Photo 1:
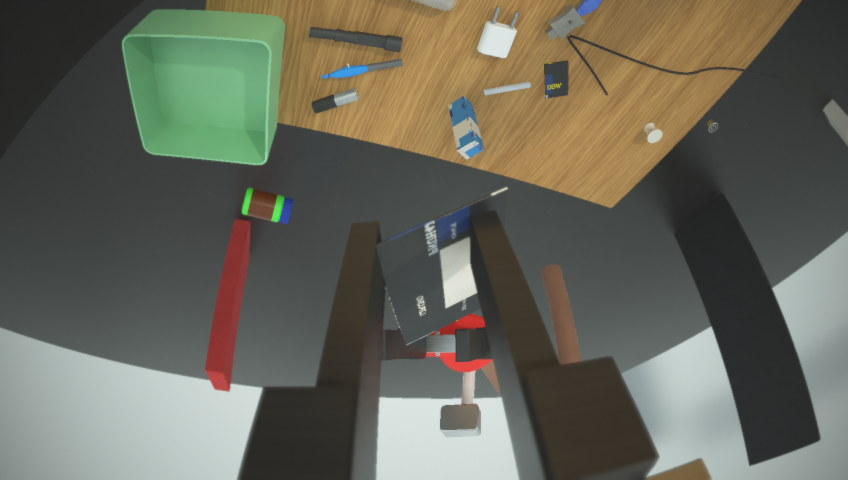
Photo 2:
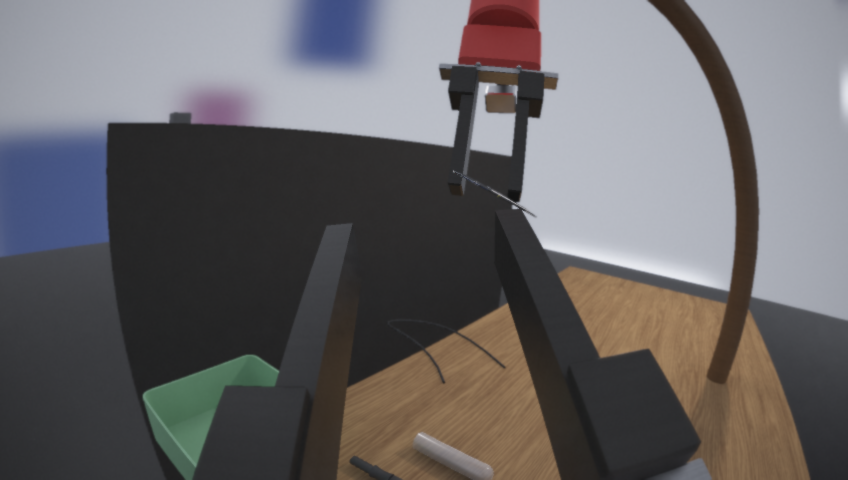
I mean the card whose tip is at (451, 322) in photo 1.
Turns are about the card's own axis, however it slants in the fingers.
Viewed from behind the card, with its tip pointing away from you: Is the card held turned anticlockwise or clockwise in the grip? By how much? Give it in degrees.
22° anticlockwise

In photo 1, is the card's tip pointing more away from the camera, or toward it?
away

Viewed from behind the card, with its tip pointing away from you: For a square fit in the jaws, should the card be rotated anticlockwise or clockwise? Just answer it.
clockwise

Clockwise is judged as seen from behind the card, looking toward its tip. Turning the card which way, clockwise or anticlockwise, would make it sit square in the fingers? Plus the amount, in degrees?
22° clockwise
